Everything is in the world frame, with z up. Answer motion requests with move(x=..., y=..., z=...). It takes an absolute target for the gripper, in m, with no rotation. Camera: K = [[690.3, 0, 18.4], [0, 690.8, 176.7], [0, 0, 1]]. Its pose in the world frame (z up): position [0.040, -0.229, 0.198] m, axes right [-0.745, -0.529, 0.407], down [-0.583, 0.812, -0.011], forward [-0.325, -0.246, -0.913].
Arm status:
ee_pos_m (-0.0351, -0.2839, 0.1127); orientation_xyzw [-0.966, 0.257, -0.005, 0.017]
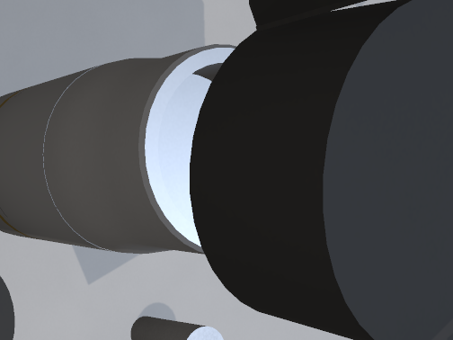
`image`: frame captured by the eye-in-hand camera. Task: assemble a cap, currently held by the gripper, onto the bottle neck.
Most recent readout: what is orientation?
[-0.966, 0.257, -0.005, 0.017]
